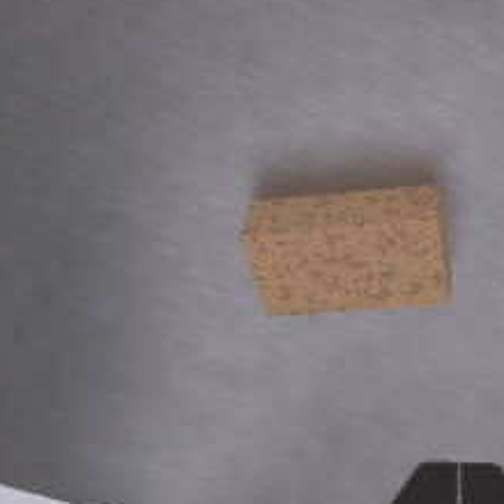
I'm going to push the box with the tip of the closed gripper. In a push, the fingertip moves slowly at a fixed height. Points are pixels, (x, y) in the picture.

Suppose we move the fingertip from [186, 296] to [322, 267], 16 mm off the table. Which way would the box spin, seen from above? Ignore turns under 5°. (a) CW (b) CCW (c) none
c
